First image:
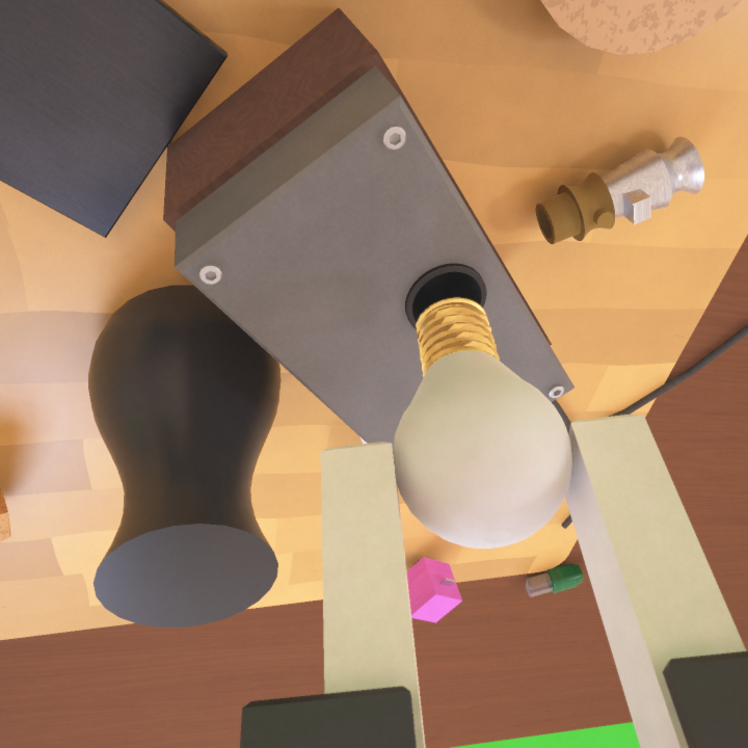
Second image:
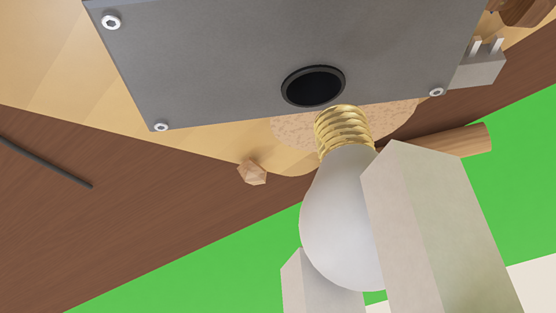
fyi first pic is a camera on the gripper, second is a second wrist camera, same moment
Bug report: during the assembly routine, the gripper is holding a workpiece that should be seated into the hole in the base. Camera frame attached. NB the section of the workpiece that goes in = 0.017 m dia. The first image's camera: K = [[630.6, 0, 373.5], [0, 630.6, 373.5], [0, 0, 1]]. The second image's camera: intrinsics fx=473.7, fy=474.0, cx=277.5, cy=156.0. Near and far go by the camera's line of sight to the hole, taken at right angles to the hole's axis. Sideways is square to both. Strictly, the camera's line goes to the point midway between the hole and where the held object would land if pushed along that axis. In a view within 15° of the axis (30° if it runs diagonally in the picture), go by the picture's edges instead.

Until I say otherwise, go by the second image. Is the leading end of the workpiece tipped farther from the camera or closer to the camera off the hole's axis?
Farther
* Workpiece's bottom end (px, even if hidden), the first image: [451, 323]
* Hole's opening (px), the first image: [447, 303]
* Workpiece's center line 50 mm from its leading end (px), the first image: [493, 515]
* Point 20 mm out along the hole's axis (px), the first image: [473, 351]
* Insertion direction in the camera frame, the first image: [-0.22, -0.63, 0.74]
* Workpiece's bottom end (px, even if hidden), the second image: [339, 121]
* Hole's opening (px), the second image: [313, 89]
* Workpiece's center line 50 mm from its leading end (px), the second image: [374, 268]
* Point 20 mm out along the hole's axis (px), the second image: [324, 142]
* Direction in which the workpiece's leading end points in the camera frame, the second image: [-0.09, -0.76, 0.64]
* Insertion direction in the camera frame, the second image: [-0.13, -0.87, 0.48]
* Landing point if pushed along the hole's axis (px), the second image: [331, 85]
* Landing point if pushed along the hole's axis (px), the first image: [433, 290]
